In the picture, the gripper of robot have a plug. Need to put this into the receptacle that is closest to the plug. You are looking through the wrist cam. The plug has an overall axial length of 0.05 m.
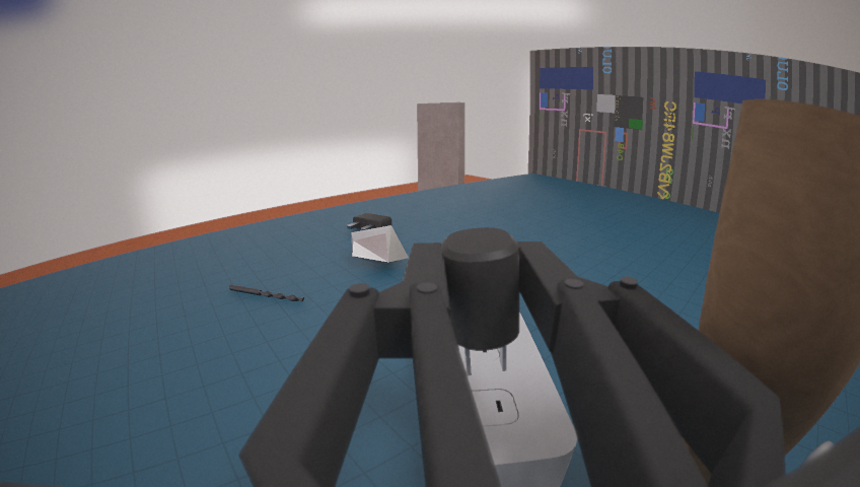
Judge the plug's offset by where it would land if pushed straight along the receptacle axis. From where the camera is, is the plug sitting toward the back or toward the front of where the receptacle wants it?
back
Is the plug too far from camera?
Yes
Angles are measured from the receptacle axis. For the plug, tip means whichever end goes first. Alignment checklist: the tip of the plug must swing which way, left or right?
left
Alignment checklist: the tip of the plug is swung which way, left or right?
right
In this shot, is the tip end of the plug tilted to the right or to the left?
It's tilted to the right.
